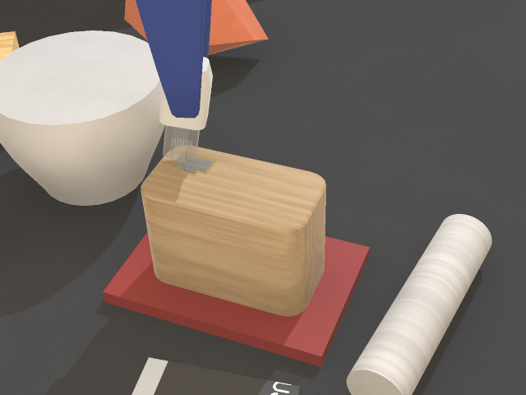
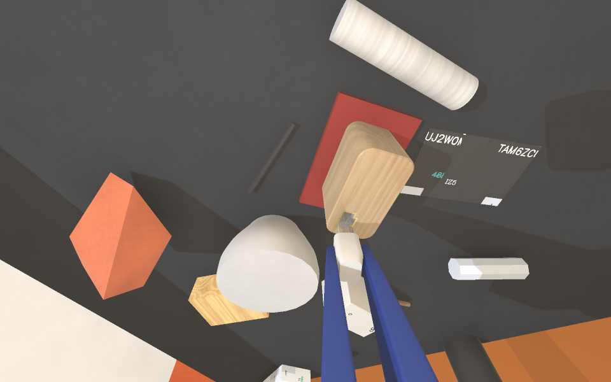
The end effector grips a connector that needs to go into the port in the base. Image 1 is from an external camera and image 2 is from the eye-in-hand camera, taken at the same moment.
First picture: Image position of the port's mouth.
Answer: (194, 163)

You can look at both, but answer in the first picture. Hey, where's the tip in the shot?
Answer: (180, 153)

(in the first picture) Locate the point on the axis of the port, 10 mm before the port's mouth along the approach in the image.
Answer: (191, 140)

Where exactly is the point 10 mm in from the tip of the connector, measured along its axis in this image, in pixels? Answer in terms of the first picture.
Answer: (182, 130)

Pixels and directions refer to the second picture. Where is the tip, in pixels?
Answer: (342, 229)

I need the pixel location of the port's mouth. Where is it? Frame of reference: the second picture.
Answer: (345, 220)

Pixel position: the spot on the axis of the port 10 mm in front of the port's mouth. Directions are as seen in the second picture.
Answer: (347, 231)

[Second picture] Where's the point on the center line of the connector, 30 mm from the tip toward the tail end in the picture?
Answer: (348, 261)

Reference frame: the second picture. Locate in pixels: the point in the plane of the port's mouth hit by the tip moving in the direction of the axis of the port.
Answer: (342, 226)

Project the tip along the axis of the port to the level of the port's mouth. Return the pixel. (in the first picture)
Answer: (180, 160)

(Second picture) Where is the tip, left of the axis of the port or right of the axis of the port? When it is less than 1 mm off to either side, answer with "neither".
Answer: left

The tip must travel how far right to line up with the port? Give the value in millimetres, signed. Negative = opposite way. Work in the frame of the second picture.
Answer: 2.7

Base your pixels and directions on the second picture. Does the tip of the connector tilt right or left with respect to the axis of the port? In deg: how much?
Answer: 0°

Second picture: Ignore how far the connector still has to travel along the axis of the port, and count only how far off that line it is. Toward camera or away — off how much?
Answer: 4.6 mm away from the camera.

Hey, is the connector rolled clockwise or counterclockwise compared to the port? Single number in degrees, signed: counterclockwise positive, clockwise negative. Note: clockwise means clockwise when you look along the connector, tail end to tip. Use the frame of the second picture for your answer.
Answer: 18

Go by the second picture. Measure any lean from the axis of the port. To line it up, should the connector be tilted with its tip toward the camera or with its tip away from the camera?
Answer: Tilt it 11° with its tip toward the camera.

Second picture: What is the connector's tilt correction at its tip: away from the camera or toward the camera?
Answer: The tip needs 11° toward the camera.
